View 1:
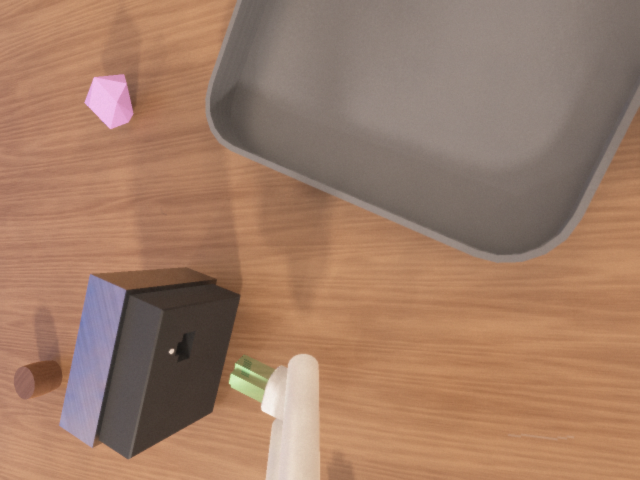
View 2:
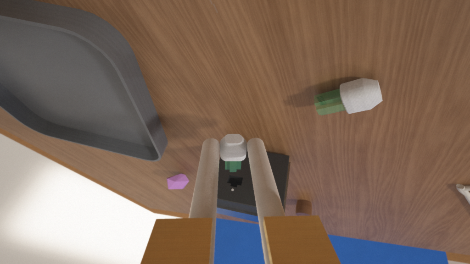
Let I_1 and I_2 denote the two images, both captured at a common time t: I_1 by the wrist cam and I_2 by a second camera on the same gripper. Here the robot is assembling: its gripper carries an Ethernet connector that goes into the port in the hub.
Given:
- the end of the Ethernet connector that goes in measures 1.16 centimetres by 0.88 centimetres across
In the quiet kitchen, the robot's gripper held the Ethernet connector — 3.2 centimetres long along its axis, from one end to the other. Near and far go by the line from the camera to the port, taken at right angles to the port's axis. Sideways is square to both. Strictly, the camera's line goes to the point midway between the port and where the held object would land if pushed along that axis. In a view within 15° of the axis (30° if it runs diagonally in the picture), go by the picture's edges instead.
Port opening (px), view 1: [186, 346]
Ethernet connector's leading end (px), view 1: [237, 370]
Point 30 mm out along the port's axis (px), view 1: [246, 374]
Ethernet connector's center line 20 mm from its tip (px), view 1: [282, 393]
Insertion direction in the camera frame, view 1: [-0.88, -0.27, 0.39]
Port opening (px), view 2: [235, 180]
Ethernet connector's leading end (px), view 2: [232, 165]
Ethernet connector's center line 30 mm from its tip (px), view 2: [233, 140]
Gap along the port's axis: 25.1 mm
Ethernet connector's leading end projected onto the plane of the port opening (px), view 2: [235, 179]
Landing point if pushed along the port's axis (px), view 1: [188, 346]
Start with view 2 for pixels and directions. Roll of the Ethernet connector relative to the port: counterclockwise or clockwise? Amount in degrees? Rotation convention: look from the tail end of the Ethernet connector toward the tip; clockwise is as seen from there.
Counterclockwise, 15.2 degrees
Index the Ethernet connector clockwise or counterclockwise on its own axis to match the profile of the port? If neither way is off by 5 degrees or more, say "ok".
Clockwise
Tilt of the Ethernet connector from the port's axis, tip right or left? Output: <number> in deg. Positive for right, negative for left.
-7.6
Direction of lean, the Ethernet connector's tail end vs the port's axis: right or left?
Right
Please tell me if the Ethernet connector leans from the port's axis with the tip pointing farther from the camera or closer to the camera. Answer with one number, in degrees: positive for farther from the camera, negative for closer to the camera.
-4.5
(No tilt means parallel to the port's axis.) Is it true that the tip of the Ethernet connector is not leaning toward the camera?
No
